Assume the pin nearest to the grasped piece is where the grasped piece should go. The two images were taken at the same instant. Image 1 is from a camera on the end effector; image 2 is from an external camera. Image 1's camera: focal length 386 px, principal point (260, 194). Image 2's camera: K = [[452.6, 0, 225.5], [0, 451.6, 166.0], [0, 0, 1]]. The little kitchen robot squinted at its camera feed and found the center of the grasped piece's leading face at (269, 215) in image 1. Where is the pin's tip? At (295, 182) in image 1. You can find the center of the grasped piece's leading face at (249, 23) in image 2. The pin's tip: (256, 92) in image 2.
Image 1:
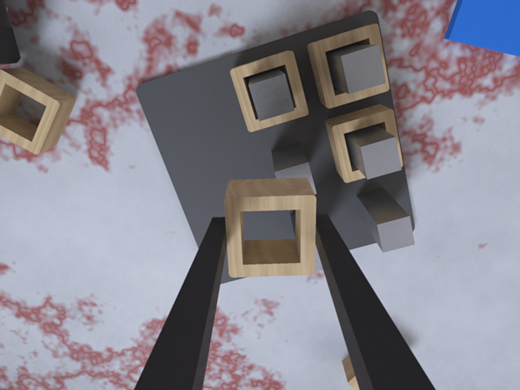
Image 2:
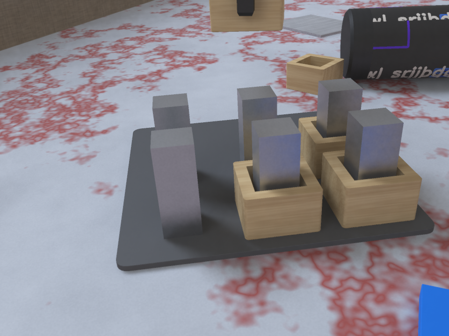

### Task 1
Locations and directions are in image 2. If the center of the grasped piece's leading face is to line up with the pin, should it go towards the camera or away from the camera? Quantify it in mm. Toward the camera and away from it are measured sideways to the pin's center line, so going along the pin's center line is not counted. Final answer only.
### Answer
towards, 13 mm
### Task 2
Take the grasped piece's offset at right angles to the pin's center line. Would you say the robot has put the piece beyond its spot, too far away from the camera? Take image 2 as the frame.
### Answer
Yes
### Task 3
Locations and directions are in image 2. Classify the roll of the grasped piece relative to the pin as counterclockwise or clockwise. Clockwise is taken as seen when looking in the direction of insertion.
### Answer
clockwise
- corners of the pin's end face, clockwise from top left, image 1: (274, 171), (308, 162), (316, 193), (283, 202)
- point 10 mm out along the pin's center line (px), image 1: (298, 190)
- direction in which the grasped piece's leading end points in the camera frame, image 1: [-0.01, -0.35, 0.94]
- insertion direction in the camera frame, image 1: [-0.01, -0.35, 0.94]
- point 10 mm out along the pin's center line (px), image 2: (255, 71)
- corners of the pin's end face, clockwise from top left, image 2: (236, 88), (269, 85), (277, 96), (242, 100)
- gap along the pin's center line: 28 mm
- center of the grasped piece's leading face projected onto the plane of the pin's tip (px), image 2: (251, 83)
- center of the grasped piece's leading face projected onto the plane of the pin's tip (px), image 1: (267, 191)
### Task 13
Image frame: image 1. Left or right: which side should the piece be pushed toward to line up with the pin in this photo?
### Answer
right
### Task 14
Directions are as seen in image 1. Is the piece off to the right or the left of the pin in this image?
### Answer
The left
